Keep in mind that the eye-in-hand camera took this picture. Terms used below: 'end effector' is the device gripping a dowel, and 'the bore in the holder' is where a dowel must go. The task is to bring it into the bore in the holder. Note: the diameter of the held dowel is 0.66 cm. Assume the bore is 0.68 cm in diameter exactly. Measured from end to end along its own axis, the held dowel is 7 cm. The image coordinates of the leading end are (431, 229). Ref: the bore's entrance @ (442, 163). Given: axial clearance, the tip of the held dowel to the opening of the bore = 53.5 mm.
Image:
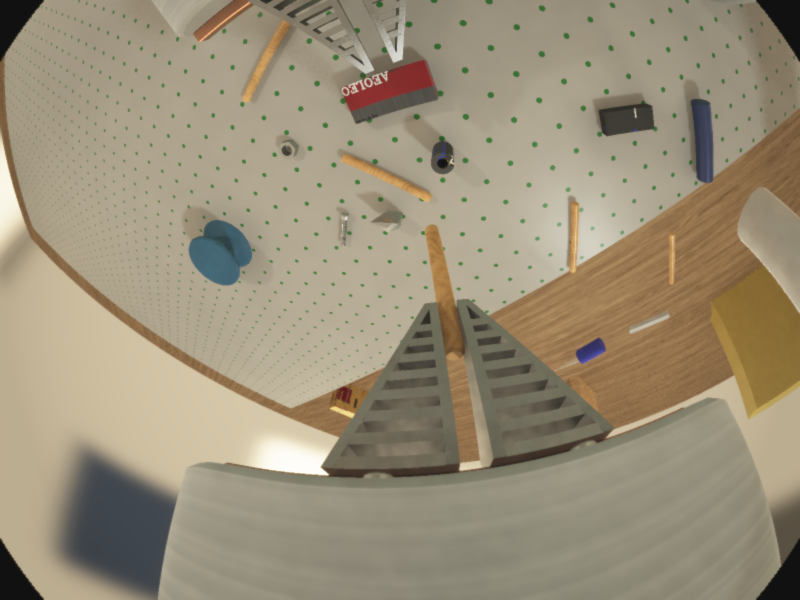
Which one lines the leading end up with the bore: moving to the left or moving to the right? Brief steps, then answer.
Leading end at (431, 229), bore at (442, 163)
Gap along the axis ≈ 53.5 mm
Pushed straight in, it lands at (435, 182)
Its miss has a component of 5.2 px to the left
Scale that way ≈ 1.64 px/mm
Offset = 5.2 / 1.64 = 3.2 mm
Final answer: Right

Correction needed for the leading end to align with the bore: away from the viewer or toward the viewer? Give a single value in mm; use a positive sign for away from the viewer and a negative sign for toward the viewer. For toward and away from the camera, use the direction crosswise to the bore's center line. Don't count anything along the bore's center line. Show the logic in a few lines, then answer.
Leading end at (431, 229), bore at (442, 163)
Gap along the axis ≈ 53.5 mm
Pushed straight in, it lands at (435, 182)
Its miss has a component of 19.2 px away from the viewer
Scale that way ≈ 1.47 px/mm
Offset = 19.2 / 1.47 = 13.1 mm
Final answer: -13.1

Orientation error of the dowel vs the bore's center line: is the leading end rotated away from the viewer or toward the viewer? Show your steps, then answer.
Leading end at (431, 229)
50 mm back along its center line: (446, 306)
If it were straight, that would be at (422, 310)
The difference has a component of 5.1 px toward the viewer
At about 1.88 px/mm, that's 5.1 / 1.88 = 2.7 mm
Its back end leans asin(2.7 / 50) = 3° that way, so its leading end points away from the viewer
Final answer: Away

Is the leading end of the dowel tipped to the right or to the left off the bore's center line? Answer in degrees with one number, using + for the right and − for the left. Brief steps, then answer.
Leading end at (431, 229)
50 mm back along its center line: (446, 306)
If it were straight, that would be at (422, 310)
The difference has a component of 22.9 px to the right
At about 2.9 px/mm, that's 22.9 / 2.9 = 7.9 mm
Its back end leans asin(7.9 / 50) = 9° that way, so its leading end points to the left
Final answer: -9
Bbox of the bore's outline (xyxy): [436, 158, 448, 168]
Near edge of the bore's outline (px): (442, 158)
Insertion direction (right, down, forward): [0.14, -0.74, 0.66]
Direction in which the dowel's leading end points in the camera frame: [-0.02, -0.71, 0.70]
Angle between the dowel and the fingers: 6°
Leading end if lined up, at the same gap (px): (440, 206)
